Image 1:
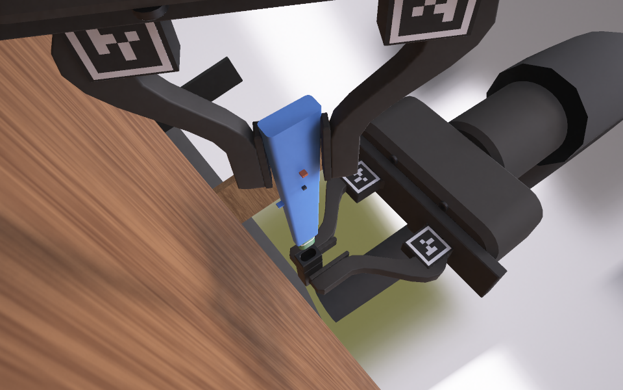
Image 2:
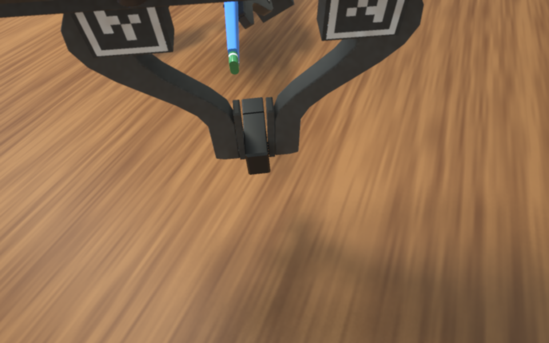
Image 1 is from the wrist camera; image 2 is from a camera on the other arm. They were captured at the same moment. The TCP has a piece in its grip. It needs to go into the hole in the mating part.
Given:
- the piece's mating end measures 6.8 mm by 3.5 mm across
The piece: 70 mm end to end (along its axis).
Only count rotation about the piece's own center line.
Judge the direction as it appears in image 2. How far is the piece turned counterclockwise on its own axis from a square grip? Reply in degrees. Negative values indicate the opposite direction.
-28
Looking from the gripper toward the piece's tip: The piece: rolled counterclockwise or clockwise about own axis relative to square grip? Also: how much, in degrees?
Counterclockwise, 28°
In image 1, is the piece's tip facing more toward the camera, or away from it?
Away
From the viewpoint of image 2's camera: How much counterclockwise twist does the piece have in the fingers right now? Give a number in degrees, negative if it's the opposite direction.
-28
